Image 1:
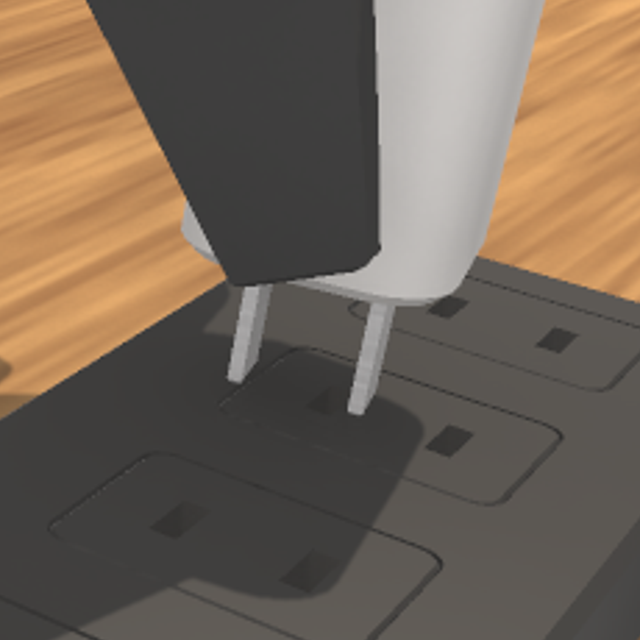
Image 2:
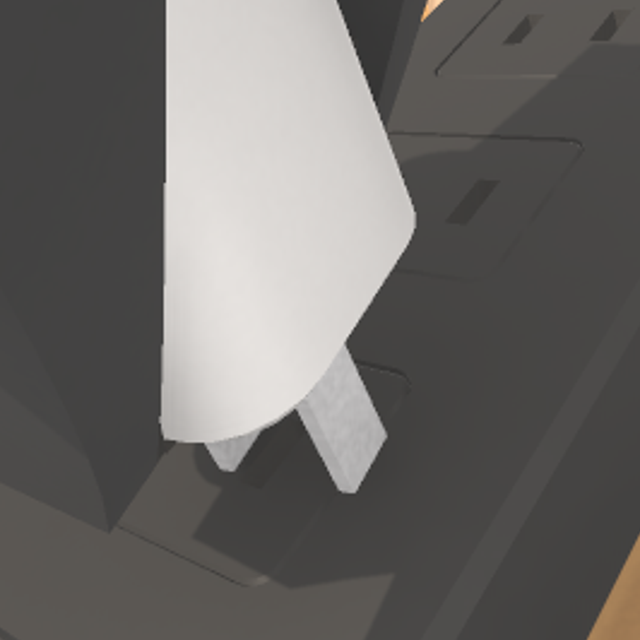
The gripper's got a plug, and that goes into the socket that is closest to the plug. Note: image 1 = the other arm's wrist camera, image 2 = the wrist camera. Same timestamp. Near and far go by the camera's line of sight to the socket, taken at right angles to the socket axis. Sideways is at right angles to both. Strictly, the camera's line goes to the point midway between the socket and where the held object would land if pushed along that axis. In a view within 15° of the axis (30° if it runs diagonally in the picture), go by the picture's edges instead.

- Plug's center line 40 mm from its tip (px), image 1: (377, 27)
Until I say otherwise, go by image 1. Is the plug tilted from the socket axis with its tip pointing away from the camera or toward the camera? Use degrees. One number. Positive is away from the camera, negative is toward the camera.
1.9
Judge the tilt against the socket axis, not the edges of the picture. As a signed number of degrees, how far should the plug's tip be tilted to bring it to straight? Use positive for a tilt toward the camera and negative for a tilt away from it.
+1.9°
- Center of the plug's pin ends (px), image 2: (303, 455)
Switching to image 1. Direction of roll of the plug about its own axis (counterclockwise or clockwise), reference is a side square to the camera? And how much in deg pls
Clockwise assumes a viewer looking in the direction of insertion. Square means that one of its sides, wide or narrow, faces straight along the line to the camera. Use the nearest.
Clockwise, 9.3 degrees
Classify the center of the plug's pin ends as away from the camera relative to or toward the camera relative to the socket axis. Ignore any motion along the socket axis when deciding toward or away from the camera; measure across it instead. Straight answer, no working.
Away
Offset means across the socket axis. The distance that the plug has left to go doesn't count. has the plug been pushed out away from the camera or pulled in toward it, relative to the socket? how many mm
pushed out away from the camera, 2.4 mm
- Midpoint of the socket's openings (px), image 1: (389, 420)
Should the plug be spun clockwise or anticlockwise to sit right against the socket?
clockwise
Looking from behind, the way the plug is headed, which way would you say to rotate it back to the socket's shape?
Clockwise.
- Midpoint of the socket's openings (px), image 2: (227, 436)
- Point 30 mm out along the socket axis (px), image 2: (58, 178)
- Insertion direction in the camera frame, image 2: [0.36, 0.74, 0.56]
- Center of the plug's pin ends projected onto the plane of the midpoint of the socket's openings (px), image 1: (299, 391)
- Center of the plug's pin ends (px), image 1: (300, 388)
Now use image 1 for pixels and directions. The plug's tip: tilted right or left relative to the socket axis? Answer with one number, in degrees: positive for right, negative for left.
0.9
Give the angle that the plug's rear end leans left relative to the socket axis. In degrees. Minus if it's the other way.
0.9
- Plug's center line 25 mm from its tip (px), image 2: (180, 227)
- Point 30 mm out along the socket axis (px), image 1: (458, 148)
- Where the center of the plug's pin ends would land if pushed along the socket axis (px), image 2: (304, 458)
